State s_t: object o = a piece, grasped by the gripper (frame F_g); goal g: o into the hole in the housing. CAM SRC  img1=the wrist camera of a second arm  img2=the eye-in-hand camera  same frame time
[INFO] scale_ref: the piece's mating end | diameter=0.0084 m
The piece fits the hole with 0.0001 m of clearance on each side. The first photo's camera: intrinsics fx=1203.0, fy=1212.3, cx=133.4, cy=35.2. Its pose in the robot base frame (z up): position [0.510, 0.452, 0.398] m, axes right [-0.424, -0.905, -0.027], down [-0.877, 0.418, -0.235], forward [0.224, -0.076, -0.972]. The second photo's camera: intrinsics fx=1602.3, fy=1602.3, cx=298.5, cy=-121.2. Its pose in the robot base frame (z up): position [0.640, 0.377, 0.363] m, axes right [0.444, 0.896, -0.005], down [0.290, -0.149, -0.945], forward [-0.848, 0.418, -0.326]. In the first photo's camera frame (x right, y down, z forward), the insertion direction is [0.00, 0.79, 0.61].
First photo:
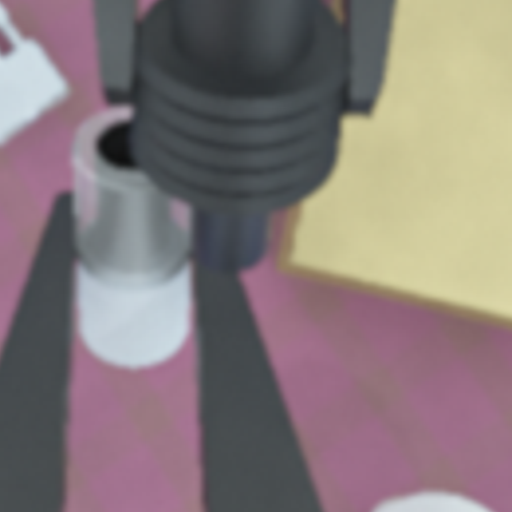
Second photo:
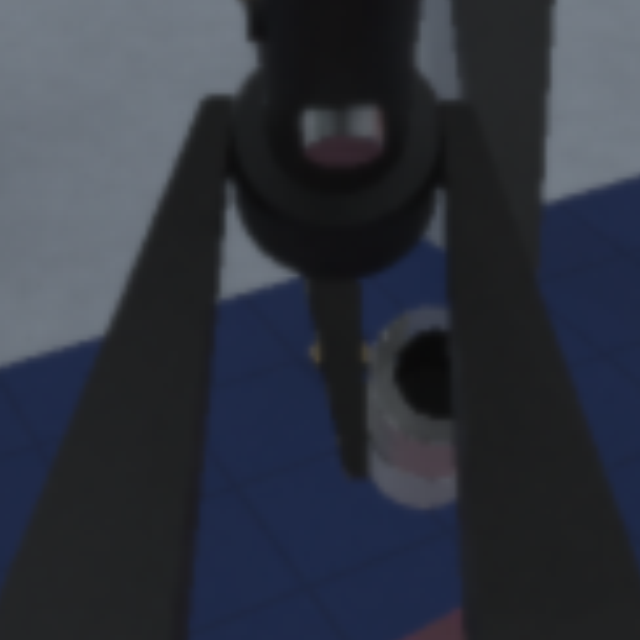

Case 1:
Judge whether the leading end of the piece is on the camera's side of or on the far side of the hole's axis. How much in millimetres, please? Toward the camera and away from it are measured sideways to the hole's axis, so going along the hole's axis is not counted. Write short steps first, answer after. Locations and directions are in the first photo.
The first photo: tip at x=227, y=243, hole at x=133, y=144
The second photo: tip at x=334, y=231, hole at x=438, y=373
Let g be the gap along the axis, d the offset away from the first photo's camera, and s the offset to the right in the first photo
s ≈ 10.1 mm
In the first photo it looks -9.7 mm out along the axis: 0.73 g + 0.68 d - 0.04 s = -9.7
In the second photo it looks 10.6 mm out along the axis: 0.27 g - 0.93 d - 0.25 s = 10.6
Solving: g = 0.3 mm, d = -14.0 mm
Final answer: Camera's side, 14.0 mm
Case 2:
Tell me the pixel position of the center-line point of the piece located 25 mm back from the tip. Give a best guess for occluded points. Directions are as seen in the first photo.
x=241, y=44
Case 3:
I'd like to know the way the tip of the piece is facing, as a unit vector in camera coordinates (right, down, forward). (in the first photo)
[0.00, 0.79, 0.61]
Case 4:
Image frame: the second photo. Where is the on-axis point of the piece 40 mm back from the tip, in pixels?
x=338, y=58
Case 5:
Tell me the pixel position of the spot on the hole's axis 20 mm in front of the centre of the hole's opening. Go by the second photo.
x=453, y=310
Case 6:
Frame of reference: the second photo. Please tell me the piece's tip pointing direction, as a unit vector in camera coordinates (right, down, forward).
[0.01, 0.53, 0.85]
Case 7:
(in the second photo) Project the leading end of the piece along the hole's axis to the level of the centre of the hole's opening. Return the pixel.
x=334, y=232
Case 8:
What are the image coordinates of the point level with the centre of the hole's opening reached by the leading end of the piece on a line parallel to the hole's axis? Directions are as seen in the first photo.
x=227, y=244
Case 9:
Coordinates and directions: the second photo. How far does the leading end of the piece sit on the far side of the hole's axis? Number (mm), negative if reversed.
12.6
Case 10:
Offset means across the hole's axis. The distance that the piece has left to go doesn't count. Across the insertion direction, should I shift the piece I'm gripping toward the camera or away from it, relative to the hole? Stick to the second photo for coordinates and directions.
I should shift it toward the camera.
